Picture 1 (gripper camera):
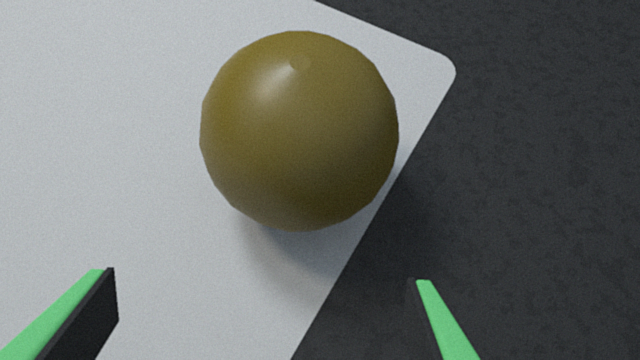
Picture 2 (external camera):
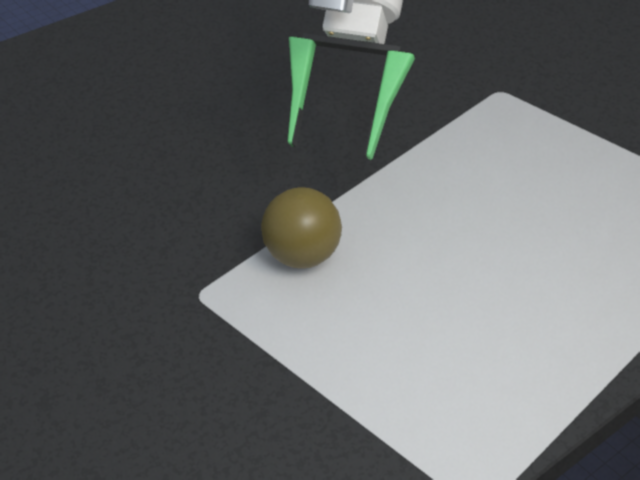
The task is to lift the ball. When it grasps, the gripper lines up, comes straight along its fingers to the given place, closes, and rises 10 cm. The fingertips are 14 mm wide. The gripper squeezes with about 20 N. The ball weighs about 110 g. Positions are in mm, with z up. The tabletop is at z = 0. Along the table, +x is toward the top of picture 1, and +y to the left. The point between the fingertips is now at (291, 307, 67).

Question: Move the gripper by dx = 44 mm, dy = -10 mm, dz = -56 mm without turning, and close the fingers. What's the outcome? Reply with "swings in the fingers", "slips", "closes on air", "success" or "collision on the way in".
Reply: slips

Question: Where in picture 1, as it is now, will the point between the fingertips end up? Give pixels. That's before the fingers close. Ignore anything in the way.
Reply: (304, 230)
